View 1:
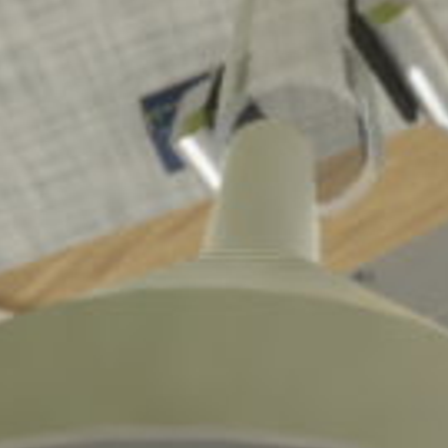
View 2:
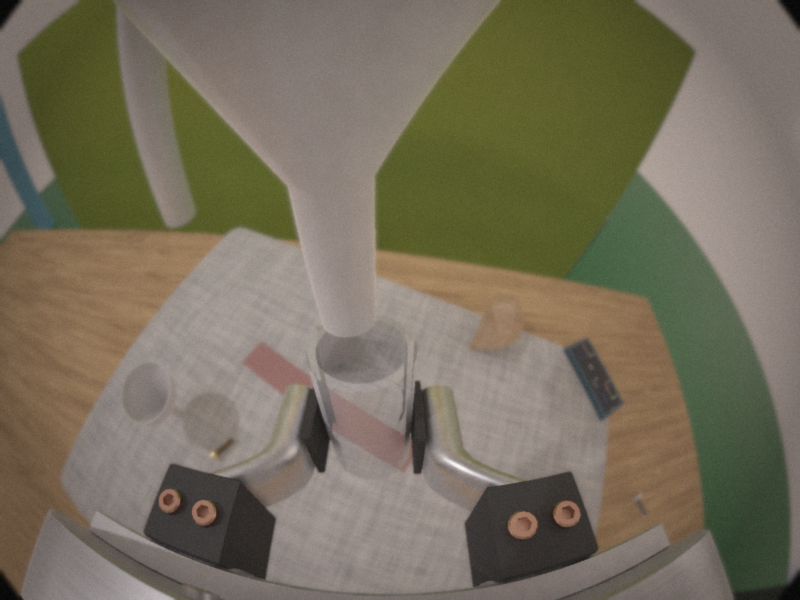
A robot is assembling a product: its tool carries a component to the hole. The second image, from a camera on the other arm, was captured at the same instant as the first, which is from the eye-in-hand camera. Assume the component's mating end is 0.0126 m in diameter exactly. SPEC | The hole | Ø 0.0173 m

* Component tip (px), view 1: (269, 157)
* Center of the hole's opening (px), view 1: (298, 148)
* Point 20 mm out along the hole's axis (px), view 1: (298, 239)
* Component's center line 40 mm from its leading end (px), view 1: (249, 402)
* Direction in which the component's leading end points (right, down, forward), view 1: [0.01, -0.55, 0.83]
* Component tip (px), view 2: (349, 318)
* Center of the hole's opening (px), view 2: (361, 347)
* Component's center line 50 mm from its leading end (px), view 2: (320, 13)
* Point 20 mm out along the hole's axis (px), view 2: (353, 247)
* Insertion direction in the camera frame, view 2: [-0.02, 0.83, 0.56]
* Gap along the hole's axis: 4.6 mm
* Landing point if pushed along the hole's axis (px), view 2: (351, 337)
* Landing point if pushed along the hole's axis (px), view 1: (270, 138)

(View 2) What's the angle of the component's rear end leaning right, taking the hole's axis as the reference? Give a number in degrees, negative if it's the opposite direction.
-2

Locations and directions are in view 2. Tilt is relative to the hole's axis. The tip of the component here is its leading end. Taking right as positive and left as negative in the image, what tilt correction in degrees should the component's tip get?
-2°

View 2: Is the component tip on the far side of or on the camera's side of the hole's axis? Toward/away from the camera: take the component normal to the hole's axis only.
Far side

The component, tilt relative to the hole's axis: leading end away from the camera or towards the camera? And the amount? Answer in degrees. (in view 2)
Away, 1°
